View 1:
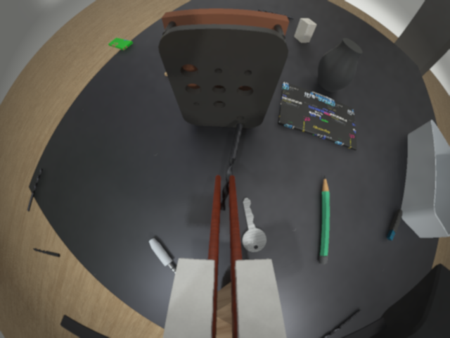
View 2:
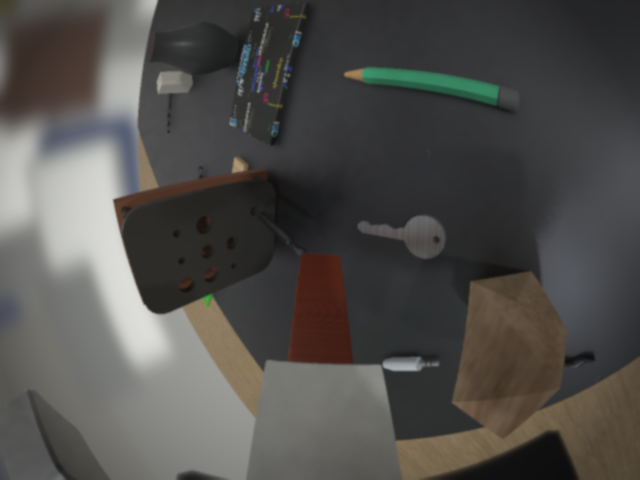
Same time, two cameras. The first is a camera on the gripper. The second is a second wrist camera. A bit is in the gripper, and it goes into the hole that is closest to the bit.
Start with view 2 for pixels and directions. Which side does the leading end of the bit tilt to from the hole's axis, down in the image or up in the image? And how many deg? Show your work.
Leading end at [260, 215]
30 mm back along its center line: [286, 238]
If it were straight, that would be at [289, 231]
The difference has a component of 7.4 px down in the image
At about 1.63 px/mm, that's 7.4 / 1.63 = 4.5 mm
Its rear end leans asin(4.5 / 30) = 9° that way, so its leading end points up in the image
Answer: up, 9°

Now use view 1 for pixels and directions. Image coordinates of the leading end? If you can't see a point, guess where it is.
[239, 124]

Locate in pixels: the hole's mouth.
[240, 117]

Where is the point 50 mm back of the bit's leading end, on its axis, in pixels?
[228, 176]

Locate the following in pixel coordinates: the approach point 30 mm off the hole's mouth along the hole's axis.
[239, 147]

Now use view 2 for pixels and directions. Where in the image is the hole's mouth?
[254, 211]

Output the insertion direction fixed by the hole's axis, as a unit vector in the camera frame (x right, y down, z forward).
[-0.74, -0.39, 0.55]

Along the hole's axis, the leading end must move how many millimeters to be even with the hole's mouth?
7.5 mm

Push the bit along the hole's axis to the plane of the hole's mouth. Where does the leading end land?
[254, 212]

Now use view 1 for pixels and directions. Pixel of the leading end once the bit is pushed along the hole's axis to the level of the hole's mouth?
[239, 117]
